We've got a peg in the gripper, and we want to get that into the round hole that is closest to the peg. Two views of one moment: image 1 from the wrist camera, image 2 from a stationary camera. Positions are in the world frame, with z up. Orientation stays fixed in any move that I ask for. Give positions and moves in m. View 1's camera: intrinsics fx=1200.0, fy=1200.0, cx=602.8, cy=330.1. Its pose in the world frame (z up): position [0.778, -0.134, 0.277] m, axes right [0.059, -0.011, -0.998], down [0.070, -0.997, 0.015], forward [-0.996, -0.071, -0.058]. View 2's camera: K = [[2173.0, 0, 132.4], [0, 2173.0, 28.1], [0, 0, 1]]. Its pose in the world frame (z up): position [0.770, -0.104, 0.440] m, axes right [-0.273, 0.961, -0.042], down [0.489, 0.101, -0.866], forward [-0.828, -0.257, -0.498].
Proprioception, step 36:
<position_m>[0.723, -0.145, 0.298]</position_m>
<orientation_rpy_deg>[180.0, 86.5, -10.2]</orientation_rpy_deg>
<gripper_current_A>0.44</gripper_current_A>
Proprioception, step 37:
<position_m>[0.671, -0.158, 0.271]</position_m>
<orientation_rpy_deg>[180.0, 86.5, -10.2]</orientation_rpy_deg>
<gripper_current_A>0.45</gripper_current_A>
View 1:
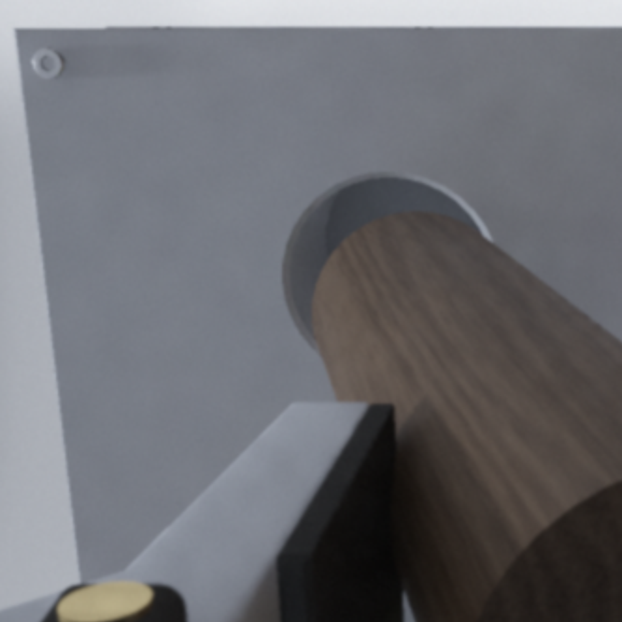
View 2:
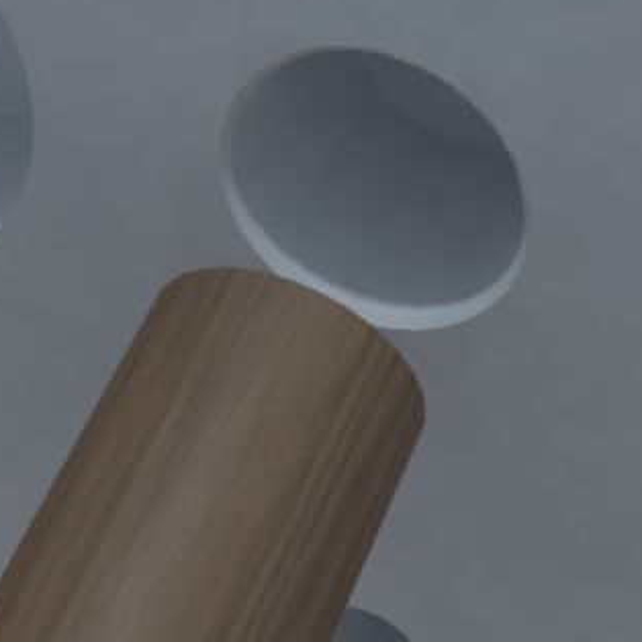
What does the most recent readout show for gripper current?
0.45 A
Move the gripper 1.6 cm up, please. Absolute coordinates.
[0.671, -0.158, 0.287]
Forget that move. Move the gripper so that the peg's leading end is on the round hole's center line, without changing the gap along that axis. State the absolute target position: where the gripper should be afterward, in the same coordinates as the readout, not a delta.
[0.671, -0.158, 0.277]
